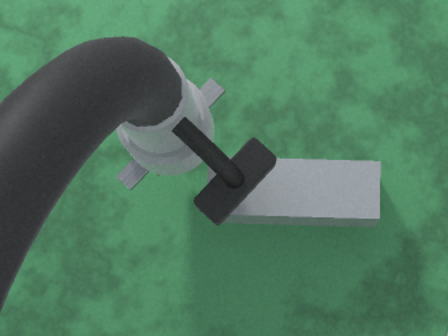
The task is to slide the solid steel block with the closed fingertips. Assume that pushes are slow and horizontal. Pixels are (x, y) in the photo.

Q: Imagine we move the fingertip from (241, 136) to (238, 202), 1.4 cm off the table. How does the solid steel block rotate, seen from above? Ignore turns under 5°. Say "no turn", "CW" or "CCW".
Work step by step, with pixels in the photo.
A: In the photo, it goes mostly down.
The center of mass is at (294, 192).
The push's line passes left of the center of mass.
Pushing down, left of the center of mass, turns it counterclockwise.
Answer: CCW
